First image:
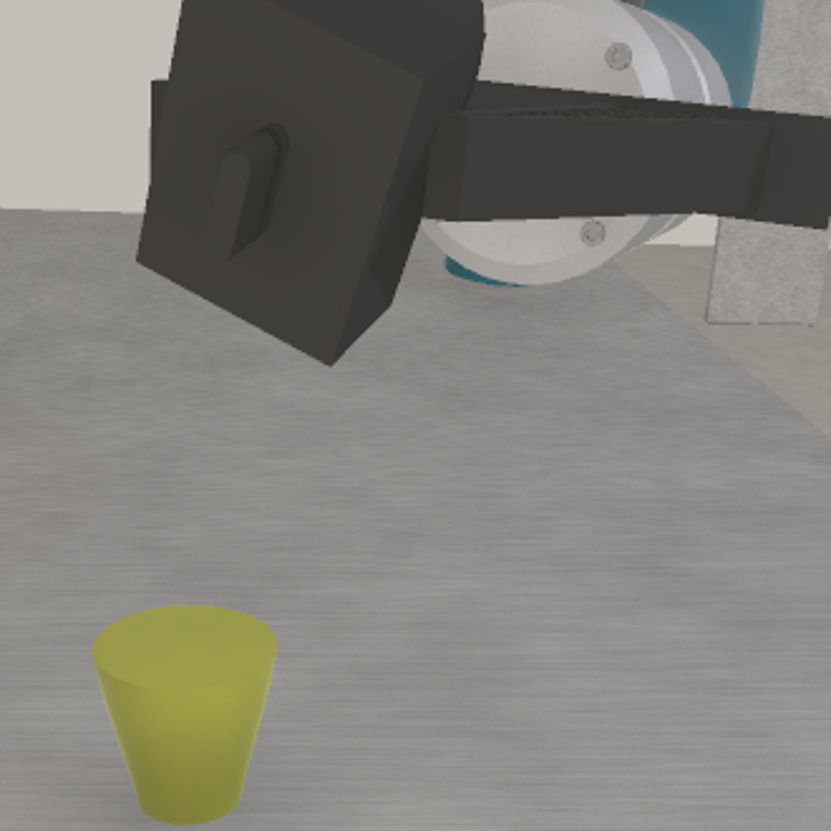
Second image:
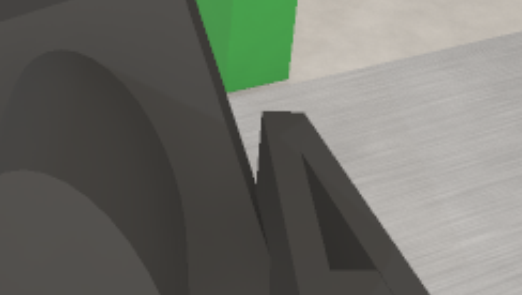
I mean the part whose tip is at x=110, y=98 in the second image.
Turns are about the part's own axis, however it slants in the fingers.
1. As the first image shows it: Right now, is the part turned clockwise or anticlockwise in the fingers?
Clockwise
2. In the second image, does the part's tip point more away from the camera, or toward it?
Away
